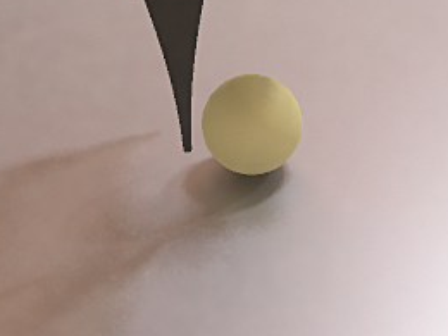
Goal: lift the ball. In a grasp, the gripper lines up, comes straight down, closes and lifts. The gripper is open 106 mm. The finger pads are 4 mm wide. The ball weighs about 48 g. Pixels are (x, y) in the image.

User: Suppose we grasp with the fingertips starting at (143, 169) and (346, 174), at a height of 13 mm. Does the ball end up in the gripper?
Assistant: No
